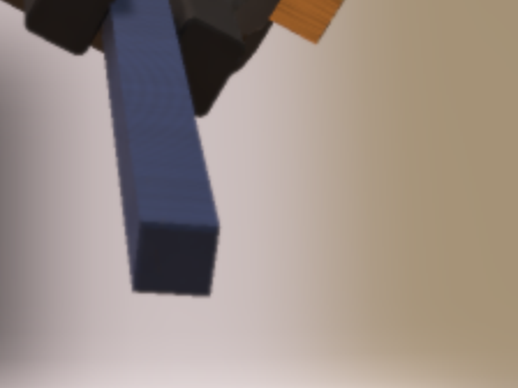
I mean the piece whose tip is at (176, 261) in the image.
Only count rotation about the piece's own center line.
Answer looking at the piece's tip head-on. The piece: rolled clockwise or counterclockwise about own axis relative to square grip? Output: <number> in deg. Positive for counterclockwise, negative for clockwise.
23
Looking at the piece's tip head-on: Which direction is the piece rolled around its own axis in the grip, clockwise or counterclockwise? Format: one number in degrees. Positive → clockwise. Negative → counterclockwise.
-23
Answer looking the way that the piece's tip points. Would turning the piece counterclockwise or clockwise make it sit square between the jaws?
Counterclockwise
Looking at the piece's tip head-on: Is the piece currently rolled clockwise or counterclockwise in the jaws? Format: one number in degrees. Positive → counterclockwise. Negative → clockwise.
23
